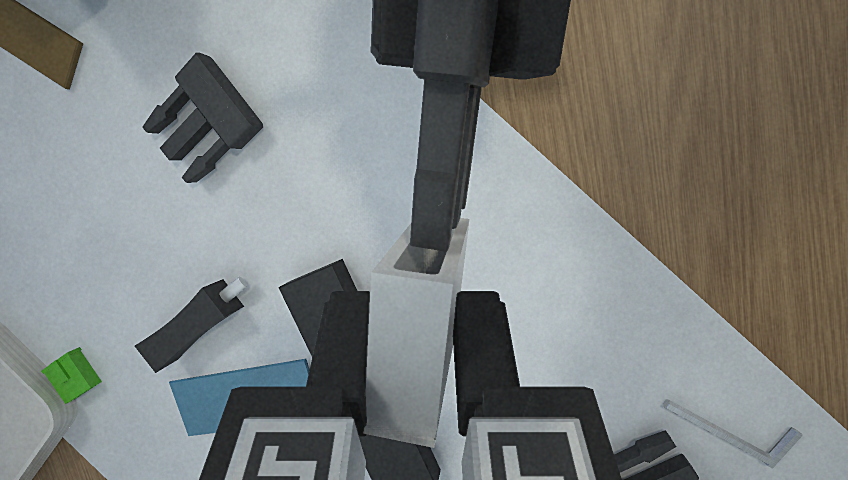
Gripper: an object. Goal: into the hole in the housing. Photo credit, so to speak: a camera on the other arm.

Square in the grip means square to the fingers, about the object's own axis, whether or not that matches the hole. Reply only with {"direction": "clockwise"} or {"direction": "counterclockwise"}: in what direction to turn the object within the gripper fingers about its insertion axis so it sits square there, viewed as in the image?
{"direction": "counterclockwise"}
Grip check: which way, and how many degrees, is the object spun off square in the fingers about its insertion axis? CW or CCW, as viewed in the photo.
CW 20°
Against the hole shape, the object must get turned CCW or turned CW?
CCW
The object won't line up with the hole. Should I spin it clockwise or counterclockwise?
Spin it 2° counterclockwise.
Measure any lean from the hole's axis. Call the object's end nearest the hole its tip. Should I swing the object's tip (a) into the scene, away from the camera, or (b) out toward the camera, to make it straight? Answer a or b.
b
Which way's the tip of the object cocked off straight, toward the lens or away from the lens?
Away
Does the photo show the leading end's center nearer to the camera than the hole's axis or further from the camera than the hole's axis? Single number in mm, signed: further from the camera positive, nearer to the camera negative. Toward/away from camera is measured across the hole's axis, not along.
7
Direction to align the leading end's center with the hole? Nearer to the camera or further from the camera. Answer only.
Nearer
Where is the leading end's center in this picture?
(442, 222)
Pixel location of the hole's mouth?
(431, 239)
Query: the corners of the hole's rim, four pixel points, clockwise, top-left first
(427, 216), (458, 220), (438, 275), (391, 268)
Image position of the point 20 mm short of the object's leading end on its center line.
(452, 131)
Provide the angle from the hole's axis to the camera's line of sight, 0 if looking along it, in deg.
73
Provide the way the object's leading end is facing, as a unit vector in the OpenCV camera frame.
[-0.09, 0.93, 0.36]
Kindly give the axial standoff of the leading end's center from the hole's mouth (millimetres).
2
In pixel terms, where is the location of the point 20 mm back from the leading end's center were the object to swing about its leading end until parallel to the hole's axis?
(451, 130)
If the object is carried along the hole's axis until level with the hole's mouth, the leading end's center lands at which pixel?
(441, 230)
